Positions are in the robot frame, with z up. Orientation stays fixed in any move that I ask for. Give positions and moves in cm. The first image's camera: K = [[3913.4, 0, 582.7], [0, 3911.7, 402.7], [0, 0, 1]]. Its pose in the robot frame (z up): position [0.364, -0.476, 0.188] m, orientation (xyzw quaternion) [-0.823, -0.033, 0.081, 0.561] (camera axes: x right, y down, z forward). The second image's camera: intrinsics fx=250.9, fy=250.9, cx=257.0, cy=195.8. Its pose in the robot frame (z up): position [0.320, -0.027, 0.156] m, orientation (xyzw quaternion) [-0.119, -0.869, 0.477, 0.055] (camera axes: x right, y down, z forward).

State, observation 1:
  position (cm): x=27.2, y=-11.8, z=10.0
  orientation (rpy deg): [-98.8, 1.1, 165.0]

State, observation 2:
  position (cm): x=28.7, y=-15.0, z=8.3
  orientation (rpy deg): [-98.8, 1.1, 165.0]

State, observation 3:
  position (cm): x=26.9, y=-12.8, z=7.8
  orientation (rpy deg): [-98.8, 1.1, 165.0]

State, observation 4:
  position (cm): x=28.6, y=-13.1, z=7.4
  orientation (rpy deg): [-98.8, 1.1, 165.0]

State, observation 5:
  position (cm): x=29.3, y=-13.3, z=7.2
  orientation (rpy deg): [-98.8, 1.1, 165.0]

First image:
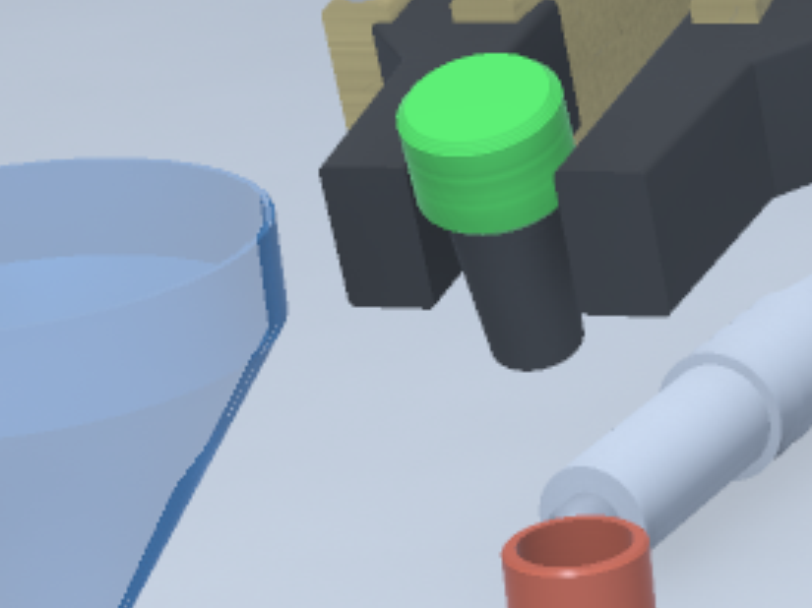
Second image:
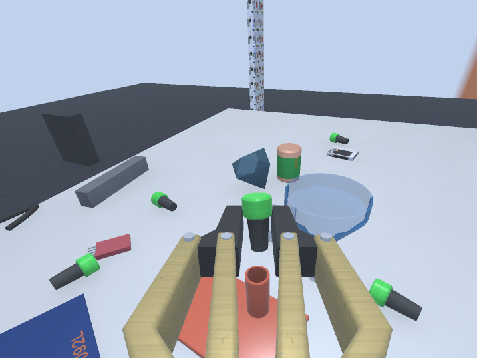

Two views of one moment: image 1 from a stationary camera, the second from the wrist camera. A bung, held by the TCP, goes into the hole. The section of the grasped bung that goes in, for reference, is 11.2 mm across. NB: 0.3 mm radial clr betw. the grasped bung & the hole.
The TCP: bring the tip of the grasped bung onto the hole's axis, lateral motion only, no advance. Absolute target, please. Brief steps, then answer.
Now at x=29.3, y=-13.3, z=7.2
Move by x=0.2, y=0.0, z=0.0
x: 29.3 + 0.2 = 29.5
y: -13.3 + 0.0 = -13.3
z: 7.2 + 0.0 = 7.2
Answer: x=29.5, y=-13.3, z=7.2
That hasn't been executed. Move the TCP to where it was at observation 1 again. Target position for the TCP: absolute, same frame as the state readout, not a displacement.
x=27.2, y=-11.8, z=10.0
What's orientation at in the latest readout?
[-98.8, 1.1, 165.0]
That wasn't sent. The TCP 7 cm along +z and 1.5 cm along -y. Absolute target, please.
x=29.3, y=-14.8, z=14.2
